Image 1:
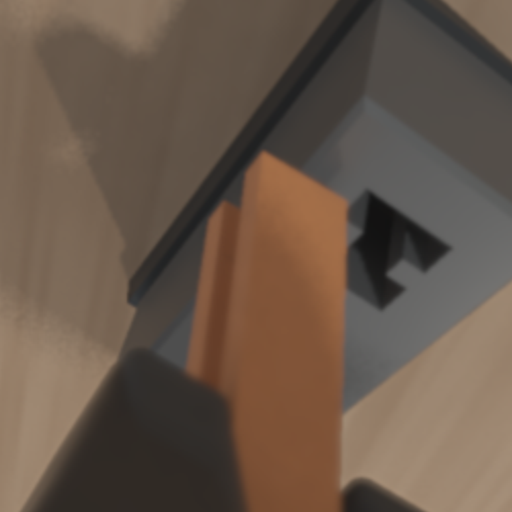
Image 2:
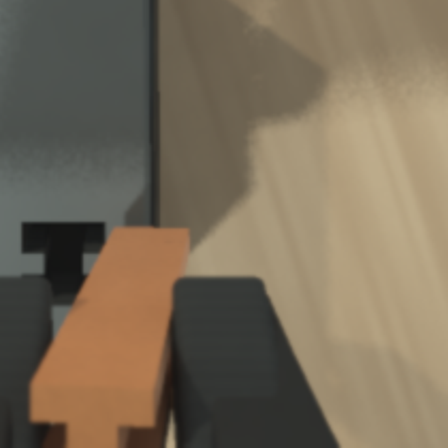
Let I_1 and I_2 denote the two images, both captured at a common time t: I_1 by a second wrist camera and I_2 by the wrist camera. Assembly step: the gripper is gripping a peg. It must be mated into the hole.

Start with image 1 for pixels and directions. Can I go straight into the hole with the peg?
No. Swing the peg's tail end 6.2 degrees left and 3.2 degrees towards the camera, pivoting on its tip. Move the peg 9.1 mm right and 4.3 mm away from the camera. Then slide it straight in.

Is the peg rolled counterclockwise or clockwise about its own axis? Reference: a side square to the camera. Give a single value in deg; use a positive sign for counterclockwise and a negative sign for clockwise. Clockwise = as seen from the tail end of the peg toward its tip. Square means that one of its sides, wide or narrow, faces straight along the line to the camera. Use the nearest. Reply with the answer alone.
-30.4
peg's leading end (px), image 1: (276, 210)
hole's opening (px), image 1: (374, 253)
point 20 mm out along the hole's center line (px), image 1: (349, 417)
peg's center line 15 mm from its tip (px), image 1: (264, 340)
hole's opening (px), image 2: (63, 264)
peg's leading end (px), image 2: (152, 265)
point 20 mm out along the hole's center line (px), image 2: (53, 320)
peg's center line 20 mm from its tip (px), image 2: (133, 322)
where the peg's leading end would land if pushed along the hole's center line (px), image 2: (151, 260)
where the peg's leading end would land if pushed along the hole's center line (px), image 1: (280, 195)

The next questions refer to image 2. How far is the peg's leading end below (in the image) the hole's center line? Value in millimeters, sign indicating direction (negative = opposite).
-0.4

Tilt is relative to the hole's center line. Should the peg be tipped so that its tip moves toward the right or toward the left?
Its tip should move toward the left.
